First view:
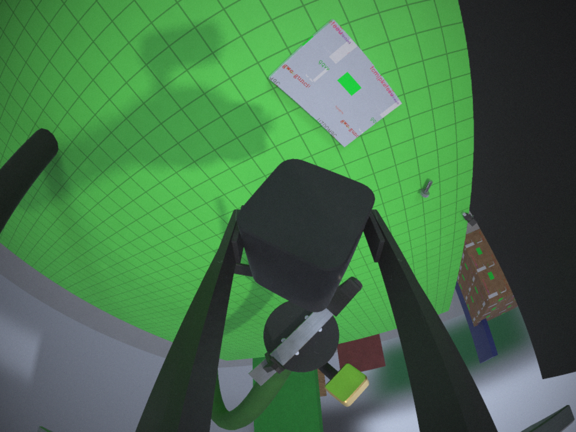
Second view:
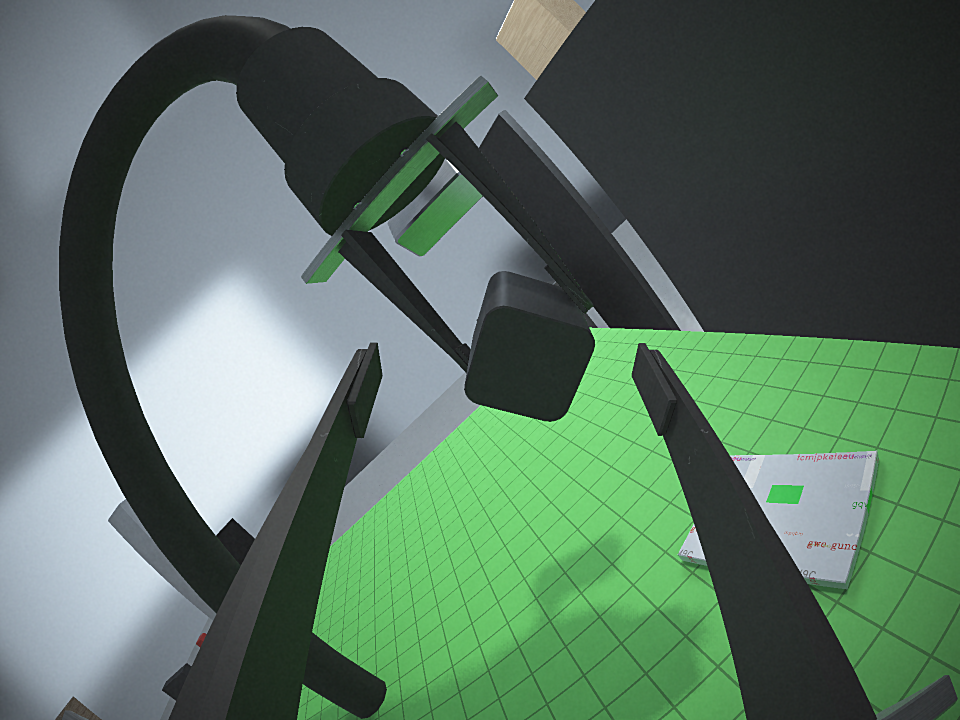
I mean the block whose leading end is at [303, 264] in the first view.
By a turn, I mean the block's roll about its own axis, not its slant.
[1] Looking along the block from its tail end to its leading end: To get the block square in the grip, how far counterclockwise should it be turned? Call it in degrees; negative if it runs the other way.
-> 30
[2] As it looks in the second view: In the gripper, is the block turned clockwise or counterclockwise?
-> counterclockwise
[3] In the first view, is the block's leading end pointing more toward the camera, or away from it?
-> away
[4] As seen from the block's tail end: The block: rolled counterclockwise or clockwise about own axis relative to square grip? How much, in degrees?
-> 30° clockwise
